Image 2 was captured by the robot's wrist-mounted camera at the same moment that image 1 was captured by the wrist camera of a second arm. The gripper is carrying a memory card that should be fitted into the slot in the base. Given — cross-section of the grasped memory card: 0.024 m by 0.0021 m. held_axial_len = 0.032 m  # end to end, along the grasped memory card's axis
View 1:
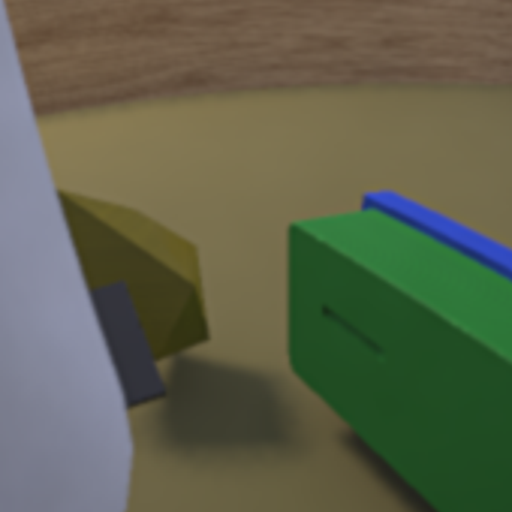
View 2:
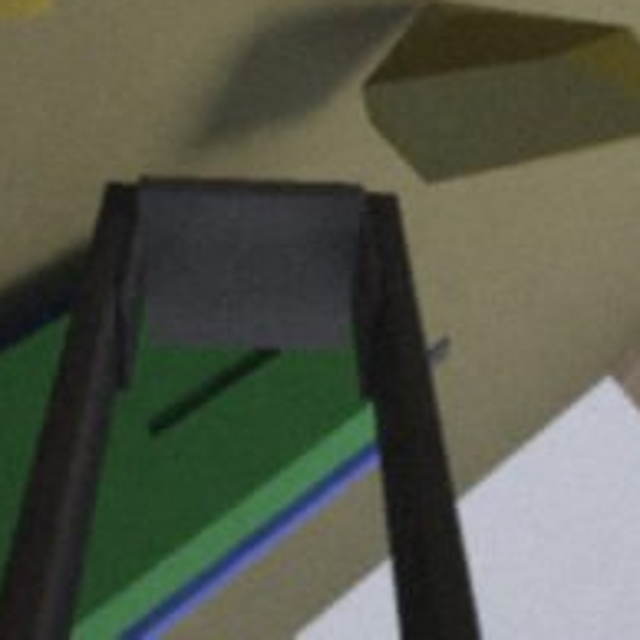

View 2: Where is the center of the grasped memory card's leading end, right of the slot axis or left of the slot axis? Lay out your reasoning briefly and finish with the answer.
Leading end at (247, 340), slot at (215, 385)
Gap along the axis ≈ 43.6 mm
Pushed straight in, it lands at (244, 450)
Its miss has a component of 29.1 px right
Scale that way ≈ 6.13 px/mm
Offset = 29.1 / 6.13 = 4.7 mm
Final answer: right
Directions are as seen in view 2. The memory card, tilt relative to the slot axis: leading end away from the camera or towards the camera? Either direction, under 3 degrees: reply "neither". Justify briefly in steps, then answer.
If it were straight, the memory card would be seen about 21° from end-on
It's seen about 26° from end-on
Its rear end leans 26 - 21 = 5° away from the camera, so its leading end points towards the camera
Final answer: towards
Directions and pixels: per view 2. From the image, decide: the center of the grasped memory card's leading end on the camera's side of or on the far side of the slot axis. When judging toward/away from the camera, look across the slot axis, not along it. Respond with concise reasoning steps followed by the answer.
View 2: leading end at (247, 340), slot at (215, 385)
View 1: leading end at (144, 336), slot at (351, 331)
Let g be the gap along the axis, d the offset away from view 2's camera, and s the offset to the right in view 2
s ≈ 4.8 mm
In view 2 it looks 4.6 mm out along the axis: 0.31 g + 0.95 d - 0.04 s = 4.6
In view 1 it looks 35.5 mm out along the axis: 0.88 g + 0.42 d + 0.23 s = 35.5
Solving: g = 43.4 mm, d = -9.1 mm
Final answer: camera's side
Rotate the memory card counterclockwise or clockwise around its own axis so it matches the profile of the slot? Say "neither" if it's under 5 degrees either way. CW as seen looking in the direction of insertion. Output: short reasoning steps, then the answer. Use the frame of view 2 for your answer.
Across its leading end, its midline runs from (153, 336) to (342, 343)
Matched to the slot, that would run from (163, 393) to (324, 291)
So it's rolled about 34° clockwise
Final answer: counterclockwise
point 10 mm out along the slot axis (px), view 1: (308, 342)
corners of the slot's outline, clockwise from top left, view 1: (321, 303), (384, 350), (383, 363), (321, 315)
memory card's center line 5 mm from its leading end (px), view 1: (117, 345)
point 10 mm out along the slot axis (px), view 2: (214, 362)
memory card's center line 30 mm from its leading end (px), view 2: (250, 197)
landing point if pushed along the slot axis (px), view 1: (354, 286)
